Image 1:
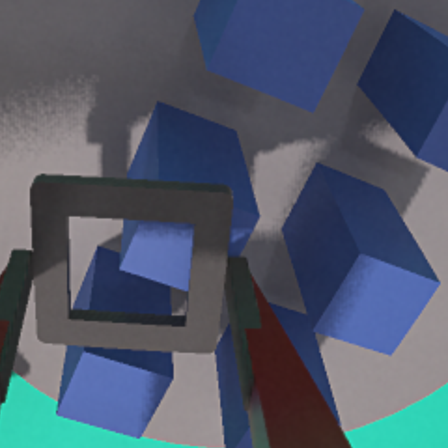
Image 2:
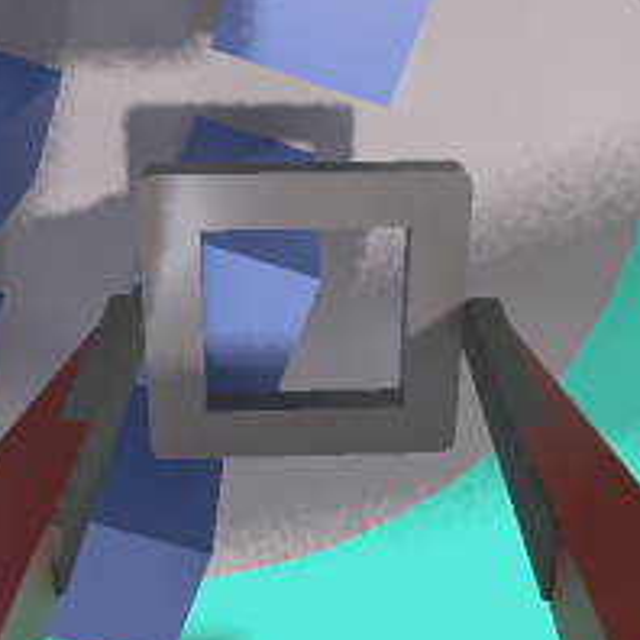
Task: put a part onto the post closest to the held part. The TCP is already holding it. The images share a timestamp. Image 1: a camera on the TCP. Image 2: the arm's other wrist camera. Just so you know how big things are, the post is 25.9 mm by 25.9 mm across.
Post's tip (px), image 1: (188,243)
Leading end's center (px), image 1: (129,263)
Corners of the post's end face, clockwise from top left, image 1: (158,180), (260,216), (215,300), (119,269)
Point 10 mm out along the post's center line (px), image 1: (190,265)
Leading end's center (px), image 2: (303,305)
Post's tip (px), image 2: (211,327)
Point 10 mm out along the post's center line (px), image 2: (204,366)
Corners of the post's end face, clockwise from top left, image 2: (152,228), (320,280), (265,419), (105,373)
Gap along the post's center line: 2.2 mm
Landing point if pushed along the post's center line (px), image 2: (303,298)
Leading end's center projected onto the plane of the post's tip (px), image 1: (130,258)
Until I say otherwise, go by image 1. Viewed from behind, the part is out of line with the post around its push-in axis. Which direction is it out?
Counterclockwise
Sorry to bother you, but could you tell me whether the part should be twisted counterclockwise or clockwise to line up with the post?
Clockwise
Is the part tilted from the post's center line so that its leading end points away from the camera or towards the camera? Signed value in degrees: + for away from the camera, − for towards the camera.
0
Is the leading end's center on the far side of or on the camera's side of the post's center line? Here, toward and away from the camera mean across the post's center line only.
Far side
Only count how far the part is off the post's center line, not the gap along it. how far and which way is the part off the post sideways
14.2 mm left
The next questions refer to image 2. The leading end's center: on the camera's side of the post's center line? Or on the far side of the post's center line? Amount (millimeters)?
Camera's side, 6.2 mm
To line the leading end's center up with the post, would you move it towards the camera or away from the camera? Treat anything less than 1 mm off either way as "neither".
Away
